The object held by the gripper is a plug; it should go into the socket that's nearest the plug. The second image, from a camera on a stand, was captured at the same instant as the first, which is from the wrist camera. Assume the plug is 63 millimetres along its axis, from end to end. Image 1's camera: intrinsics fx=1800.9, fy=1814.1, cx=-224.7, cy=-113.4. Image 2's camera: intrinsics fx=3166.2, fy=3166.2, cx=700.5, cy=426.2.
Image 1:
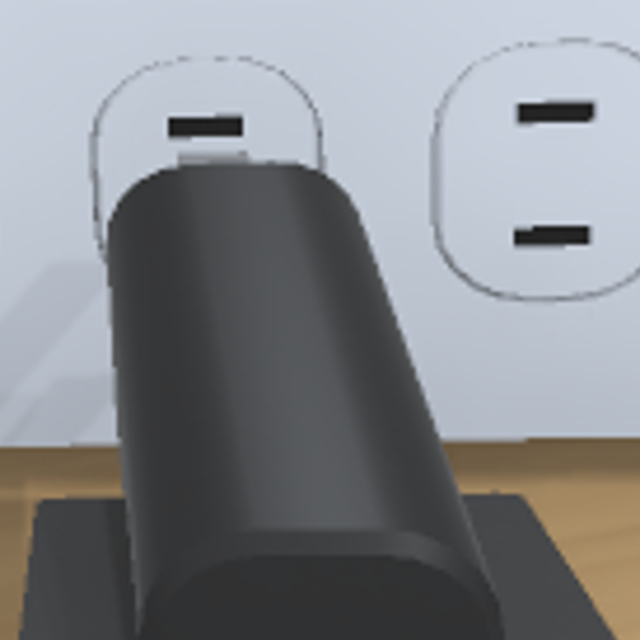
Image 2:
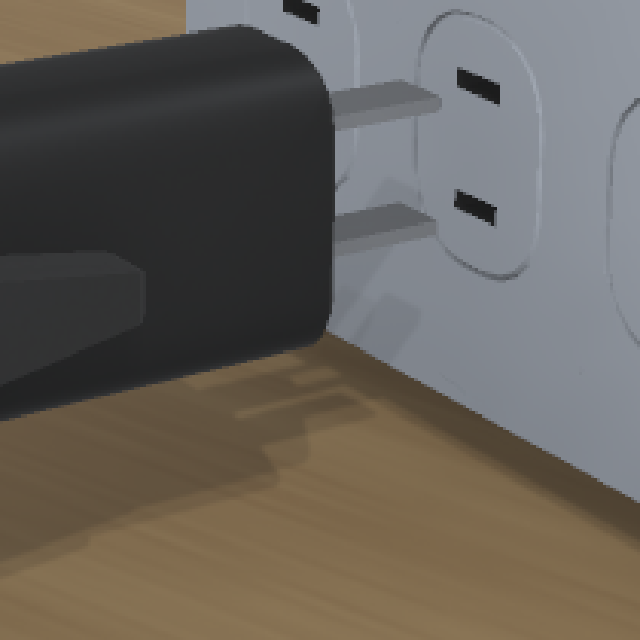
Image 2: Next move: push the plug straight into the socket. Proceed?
Yes. It's lined up and straight, so push it straight in.
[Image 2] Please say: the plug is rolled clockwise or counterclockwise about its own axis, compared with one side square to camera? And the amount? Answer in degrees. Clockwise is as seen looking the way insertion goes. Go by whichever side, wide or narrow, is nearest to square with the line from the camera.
22° clockwise
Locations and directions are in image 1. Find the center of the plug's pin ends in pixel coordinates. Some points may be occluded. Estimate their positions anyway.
[214, 221]
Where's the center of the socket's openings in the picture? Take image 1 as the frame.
[207, 187]
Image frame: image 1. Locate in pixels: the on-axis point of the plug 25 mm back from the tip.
[246, 378]
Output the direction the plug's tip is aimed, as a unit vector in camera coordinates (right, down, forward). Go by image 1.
[0.13, -0.32, 0.94]
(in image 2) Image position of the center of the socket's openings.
[476, 147]
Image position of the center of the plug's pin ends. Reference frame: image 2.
[422, 156]
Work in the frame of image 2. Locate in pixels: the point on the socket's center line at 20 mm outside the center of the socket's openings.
[308, 181]
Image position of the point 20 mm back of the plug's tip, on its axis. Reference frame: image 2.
[249, 192]
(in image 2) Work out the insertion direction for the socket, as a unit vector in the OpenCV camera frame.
[0.76, -0.22, 0.61]
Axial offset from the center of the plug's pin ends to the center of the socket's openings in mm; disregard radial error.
6.7 mm
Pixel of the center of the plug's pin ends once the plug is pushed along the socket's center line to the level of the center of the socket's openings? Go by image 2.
[476, 145]
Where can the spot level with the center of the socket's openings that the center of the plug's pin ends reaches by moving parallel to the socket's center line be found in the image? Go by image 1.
[207, 186]
